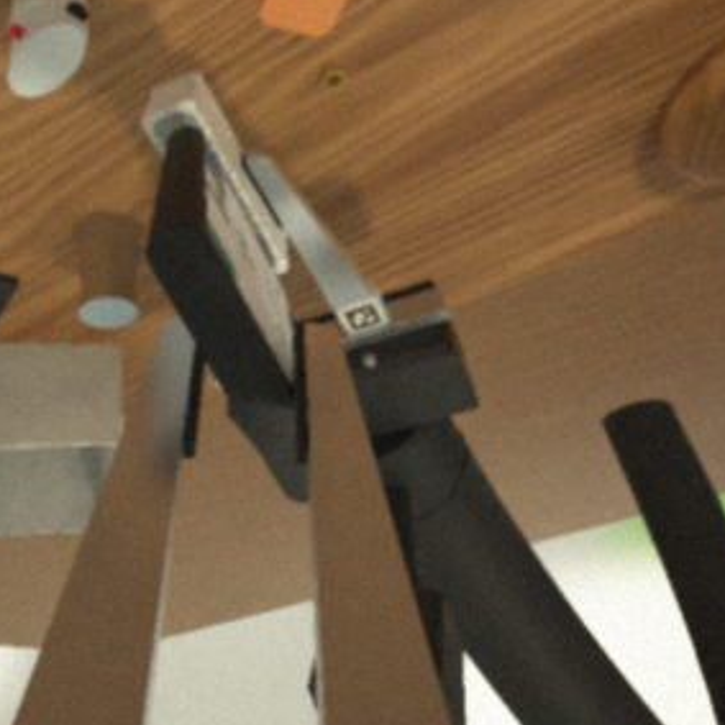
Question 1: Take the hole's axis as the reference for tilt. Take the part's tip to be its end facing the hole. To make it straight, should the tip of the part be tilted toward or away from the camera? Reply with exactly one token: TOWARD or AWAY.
TOWARD
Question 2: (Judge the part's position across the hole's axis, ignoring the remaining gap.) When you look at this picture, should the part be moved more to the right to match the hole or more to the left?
left
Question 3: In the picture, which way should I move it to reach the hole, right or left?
left
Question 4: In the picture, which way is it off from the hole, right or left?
right
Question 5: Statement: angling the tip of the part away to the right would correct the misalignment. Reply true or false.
true
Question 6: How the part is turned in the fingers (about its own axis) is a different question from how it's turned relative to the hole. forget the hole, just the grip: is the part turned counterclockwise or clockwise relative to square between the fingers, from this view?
counterclockwise
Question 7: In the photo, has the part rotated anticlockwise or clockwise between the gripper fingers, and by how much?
It has rotated 29° anticlockwise between the fingers.
